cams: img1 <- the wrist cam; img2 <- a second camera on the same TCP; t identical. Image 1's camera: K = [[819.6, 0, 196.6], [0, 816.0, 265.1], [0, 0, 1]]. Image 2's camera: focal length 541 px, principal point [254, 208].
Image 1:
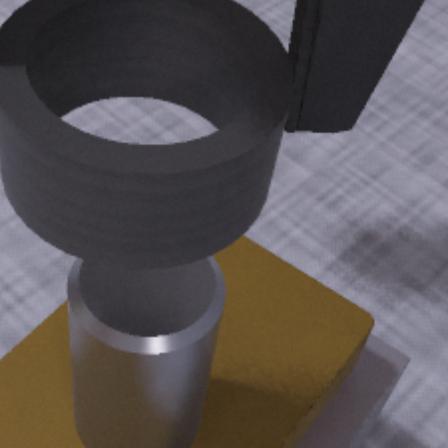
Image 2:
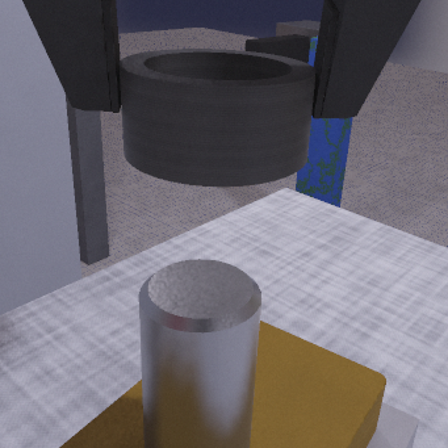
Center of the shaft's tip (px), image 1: [147, 279]
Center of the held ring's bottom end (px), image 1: [137, 164]
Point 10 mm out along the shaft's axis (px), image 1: [150, 238]
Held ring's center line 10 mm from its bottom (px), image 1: [141, 104]
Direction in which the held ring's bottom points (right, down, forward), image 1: [-0.10, 0.61, 0.79]
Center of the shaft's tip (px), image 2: [201, 286]
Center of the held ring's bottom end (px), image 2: [216, 152]
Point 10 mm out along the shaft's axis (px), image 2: [202, 243]
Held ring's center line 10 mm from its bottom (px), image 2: [218, 98]
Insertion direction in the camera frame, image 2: [-0.06, 0.90, 0.43]
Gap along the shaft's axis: 27.6 mm
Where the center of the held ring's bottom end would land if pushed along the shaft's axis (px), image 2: [212, 278]
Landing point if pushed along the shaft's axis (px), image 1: [131, 293]
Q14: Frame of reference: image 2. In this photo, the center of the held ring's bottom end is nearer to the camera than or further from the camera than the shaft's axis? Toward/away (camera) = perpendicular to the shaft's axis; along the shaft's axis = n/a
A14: Further
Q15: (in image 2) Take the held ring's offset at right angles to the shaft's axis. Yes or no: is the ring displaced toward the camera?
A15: No
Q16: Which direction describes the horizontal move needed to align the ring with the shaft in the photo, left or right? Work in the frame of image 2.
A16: Left
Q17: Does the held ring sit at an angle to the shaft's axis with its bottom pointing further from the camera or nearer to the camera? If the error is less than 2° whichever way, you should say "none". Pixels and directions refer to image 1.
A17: none
